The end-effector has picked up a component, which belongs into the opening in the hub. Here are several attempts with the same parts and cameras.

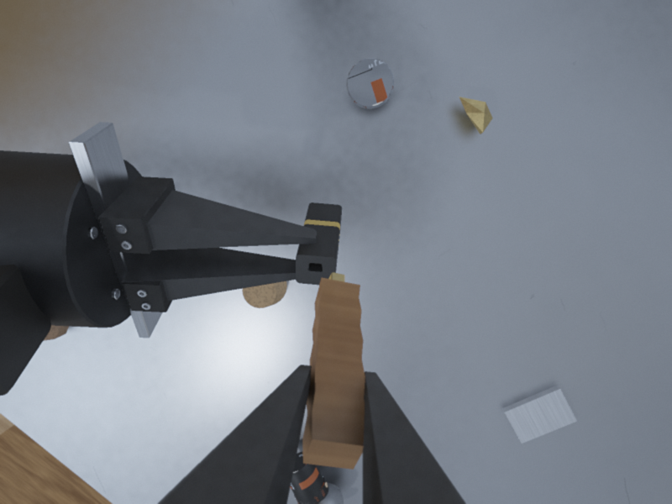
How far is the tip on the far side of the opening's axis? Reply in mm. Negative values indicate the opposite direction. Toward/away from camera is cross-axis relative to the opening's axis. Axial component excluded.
-17.0
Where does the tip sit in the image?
[337, 277]
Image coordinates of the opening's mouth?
[315, 267]
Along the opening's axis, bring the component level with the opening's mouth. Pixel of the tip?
[340, 239]
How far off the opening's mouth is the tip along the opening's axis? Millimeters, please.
24.9 mm

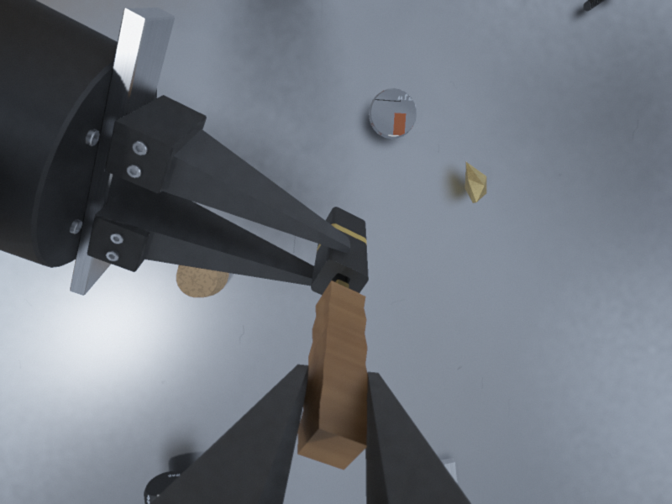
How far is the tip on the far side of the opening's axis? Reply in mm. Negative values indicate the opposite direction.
0.0
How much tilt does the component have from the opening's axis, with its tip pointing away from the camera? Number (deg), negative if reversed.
0
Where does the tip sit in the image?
[341, 285]
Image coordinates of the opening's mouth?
[341, 279]
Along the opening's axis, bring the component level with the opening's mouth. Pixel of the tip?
[341, 280]
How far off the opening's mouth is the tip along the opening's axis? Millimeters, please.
3.4 mm

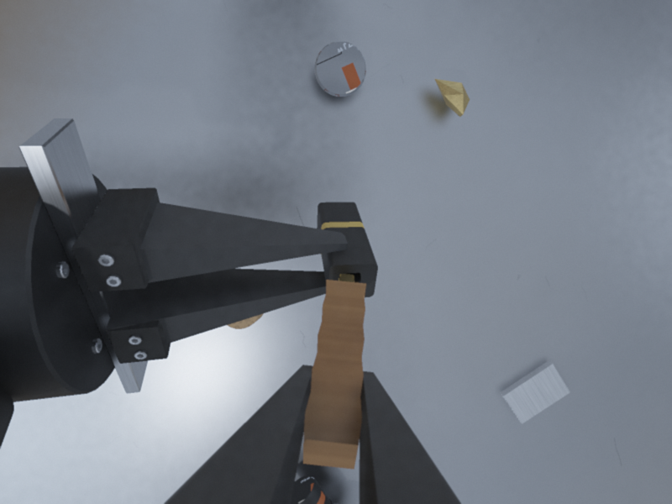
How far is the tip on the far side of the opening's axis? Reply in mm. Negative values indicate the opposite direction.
-1.3
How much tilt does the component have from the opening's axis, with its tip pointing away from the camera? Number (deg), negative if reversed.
+3
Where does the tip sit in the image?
[346, 278]
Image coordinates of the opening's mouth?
[352, 277]
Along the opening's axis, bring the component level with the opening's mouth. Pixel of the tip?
[346, 276]
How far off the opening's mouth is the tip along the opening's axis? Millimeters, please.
0.8 mm

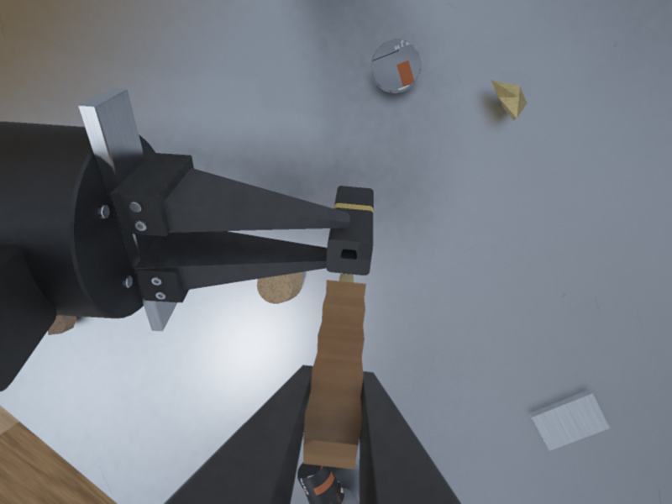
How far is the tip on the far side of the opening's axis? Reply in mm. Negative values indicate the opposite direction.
0.0
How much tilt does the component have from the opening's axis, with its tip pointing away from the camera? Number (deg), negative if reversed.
0
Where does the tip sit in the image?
[346, 278]
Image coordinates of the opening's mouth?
[349, 254]
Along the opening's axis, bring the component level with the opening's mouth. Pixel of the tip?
[349, 254]
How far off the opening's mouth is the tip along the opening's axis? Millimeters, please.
14.9 mm

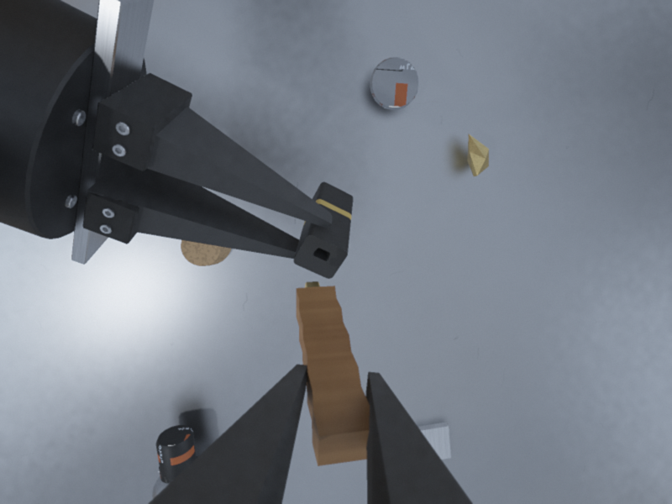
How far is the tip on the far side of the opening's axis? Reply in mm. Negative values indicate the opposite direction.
+3.5
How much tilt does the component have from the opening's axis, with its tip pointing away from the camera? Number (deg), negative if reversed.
+7
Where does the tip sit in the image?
[312, 285]
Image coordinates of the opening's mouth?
[322, 254]
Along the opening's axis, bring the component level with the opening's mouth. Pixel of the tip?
[317, 260]
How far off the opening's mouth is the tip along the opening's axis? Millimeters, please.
15.7 mm
